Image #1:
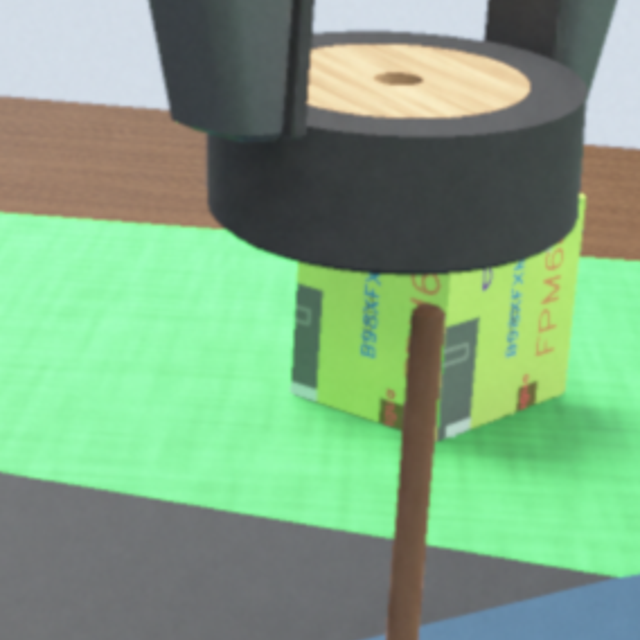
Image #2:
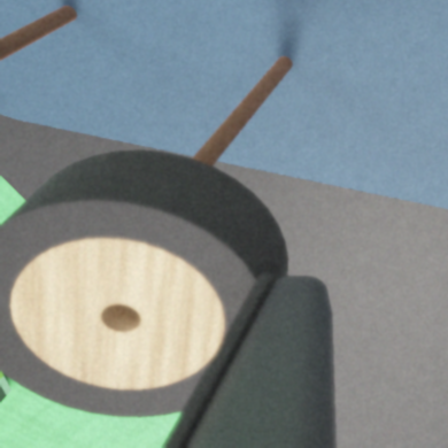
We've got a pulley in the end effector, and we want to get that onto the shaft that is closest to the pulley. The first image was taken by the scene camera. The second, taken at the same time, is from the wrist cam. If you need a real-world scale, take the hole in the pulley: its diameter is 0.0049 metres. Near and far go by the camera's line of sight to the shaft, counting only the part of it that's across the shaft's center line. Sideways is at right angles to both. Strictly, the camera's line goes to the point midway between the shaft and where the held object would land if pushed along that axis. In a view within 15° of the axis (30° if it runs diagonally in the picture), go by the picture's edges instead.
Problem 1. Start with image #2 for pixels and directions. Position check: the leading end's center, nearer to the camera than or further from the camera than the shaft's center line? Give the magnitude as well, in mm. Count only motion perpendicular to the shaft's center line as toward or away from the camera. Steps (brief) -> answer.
Image #2: leading end at (161, 254), shaft at (172, 197)
Image #1: leading end at (394, 211), shaft at (429, 306)
Let g be the gap along the axis, d the offset away from image #2's camera, and s the offset to the right in image #2
s ≈ 4.0 mm
In image #2 it looks 7.6 mm out along the axis: 0.69 g + 0.73 d - 0.02 s = 7.6
In image #1 it looks 9.3 mm out along the axis: 0.96 g + 0.28 d - 0.05 s = 9.3
Solving: g = 9.4 mm, d = 1.6 mm
Final answer: Further, 1.6 mm
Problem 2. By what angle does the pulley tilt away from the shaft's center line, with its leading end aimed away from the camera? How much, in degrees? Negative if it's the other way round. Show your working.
Leading end at (161, 254)
10 mm back along its center line: (133, 299)
If it were straight, that would be at (125, 301)
The difference has a component of 5.2 px nearer to the camera
At about 5.35 px/mm, that's 5.2 / 5.35 = 1.0 mm
Its tail end leans asin(1.0 / 10) = 6° that way, so its leading end points further from the camera
Final answer: +6
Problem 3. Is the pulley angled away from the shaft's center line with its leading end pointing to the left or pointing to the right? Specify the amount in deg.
Left, 3°
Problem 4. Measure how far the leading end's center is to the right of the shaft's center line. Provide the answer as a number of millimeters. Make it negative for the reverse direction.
+4.0
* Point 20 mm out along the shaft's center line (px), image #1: (444, 112)
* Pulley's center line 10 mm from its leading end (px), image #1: (397, 115)
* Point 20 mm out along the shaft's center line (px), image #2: (101, 283)
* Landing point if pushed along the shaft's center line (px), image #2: (190, 217)
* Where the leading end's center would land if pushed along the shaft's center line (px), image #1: (387, 300)
